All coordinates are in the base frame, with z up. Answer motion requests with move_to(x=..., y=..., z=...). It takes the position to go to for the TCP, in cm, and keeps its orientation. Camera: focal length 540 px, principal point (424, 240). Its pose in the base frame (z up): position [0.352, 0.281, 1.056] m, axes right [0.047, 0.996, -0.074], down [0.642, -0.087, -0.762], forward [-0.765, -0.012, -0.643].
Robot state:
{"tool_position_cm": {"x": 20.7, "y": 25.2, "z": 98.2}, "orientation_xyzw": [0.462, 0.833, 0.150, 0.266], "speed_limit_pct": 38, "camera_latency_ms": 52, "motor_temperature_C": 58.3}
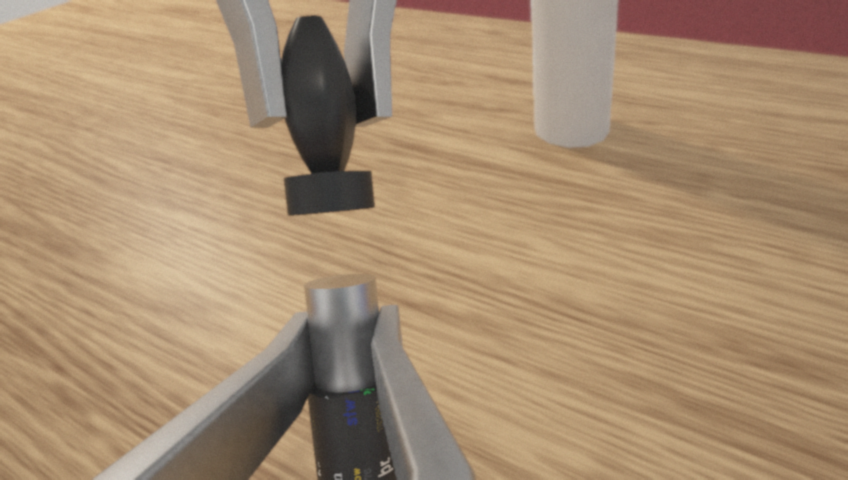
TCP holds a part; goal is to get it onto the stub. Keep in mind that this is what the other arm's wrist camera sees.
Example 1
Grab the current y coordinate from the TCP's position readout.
25.2 cm
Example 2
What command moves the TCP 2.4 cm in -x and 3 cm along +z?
move_to(x=18.3, y=25.2, z=101.2)
